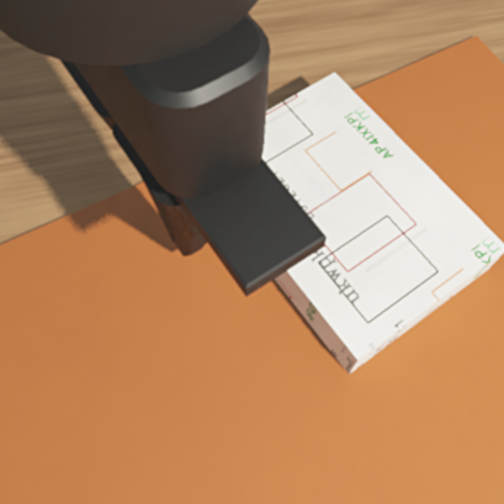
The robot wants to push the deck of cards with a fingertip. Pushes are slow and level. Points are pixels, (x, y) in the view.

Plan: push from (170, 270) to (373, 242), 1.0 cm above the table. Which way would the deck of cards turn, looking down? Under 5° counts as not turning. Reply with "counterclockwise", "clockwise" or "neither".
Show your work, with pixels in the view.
In the view, it goes mostly right.
The center of mass is at (341, 211).
The push's line passes below the center of mass.
Pushing right, below the center of mass, turns it counterclockwise.
Answer: counterclockwise
